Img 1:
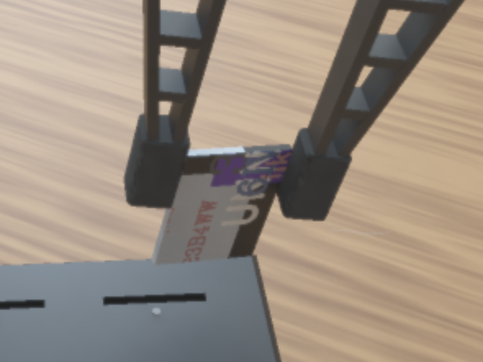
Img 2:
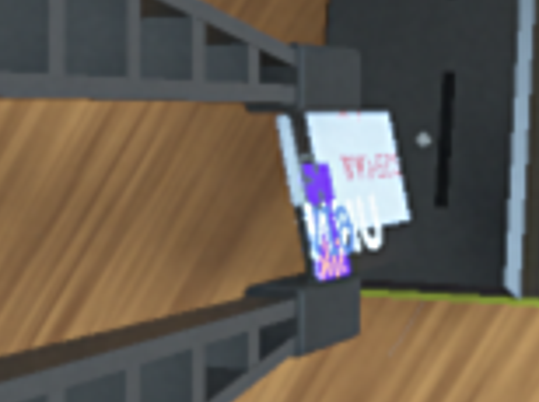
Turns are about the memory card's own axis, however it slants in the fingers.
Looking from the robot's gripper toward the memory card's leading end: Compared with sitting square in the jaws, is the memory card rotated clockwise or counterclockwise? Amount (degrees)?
Counterclockwise, 12.3°
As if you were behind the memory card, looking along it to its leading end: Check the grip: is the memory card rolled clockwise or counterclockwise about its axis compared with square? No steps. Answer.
Counterclockwise
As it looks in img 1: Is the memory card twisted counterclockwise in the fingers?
Yes
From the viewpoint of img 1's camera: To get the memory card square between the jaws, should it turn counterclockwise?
No
